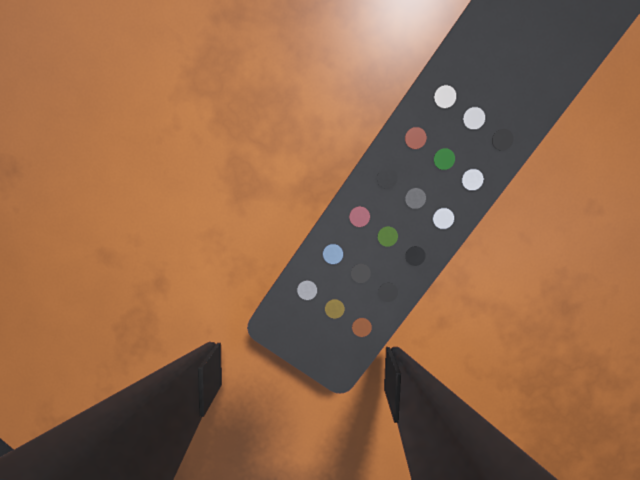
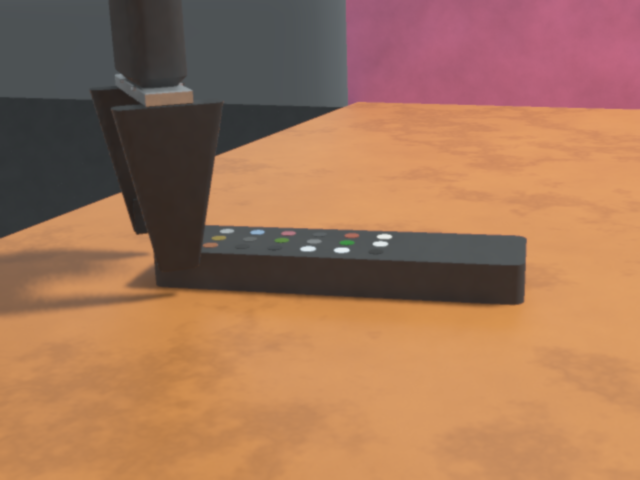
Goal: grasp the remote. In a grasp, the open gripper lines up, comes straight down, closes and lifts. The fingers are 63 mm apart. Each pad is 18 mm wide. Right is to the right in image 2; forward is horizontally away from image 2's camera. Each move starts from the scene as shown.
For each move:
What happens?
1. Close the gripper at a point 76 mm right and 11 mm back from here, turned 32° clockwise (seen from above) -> It's held firmly, and lifts cleanly.
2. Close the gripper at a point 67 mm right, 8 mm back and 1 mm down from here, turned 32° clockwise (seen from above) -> It's held firmly, and lifts cleanly.
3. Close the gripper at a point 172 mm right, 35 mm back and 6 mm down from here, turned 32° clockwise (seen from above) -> It's held firmly, and lifts cleanly.
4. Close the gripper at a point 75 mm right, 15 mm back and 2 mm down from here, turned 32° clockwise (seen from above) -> It's held firmly, and lifts cleanly.
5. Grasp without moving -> It slips out as the fingers close.
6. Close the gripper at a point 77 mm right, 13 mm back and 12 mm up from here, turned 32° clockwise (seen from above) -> The fingers miss it, and close on air.
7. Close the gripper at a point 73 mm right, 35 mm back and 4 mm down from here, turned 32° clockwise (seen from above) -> A finger hits the remote on the way in.
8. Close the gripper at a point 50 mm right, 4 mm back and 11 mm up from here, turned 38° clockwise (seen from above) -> The fingers miss it, and close on air.
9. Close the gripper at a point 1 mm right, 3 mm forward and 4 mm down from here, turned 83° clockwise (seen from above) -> A finger hits the remote on the way in.
